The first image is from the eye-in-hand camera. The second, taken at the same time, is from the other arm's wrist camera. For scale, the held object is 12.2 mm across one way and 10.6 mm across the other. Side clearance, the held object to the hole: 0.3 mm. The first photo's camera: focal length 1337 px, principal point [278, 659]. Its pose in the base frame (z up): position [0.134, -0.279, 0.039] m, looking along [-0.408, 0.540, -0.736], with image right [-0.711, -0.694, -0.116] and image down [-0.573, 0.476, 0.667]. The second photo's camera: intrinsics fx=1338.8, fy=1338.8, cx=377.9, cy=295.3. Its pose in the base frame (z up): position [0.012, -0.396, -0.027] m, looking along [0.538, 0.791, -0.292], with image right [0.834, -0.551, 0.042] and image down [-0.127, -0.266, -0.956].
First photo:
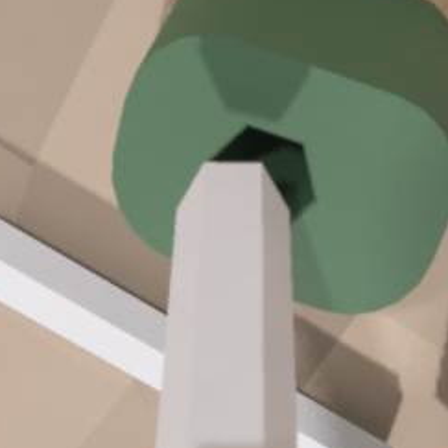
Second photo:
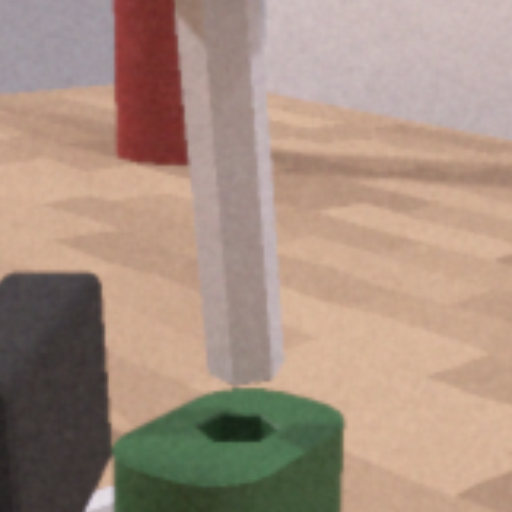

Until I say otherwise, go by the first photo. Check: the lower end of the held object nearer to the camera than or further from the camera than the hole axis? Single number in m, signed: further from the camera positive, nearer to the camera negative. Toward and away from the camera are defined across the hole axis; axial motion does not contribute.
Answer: 0.000
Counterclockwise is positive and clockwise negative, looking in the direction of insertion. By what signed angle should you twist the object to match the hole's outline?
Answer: -15°
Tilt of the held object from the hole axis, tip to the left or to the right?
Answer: Left
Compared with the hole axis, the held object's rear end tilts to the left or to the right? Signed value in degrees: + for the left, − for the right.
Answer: -8
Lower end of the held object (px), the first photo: [233, 208]
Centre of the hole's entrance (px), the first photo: [261, 181]
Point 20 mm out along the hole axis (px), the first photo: [237, 260]
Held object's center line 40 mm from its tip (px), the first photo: [227, 420]
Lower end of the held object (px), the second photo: [246, 370]
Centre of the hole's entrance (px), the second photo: [238, 427]
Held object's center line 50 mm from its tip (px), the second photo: [222, 56]
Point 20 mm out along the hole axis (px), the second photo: [239, 306]
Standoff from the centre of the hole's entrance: 0.009 m
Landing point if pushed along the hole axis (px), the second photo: [245, 423]
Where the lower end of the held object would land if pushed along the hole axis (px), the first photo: [244, 175]
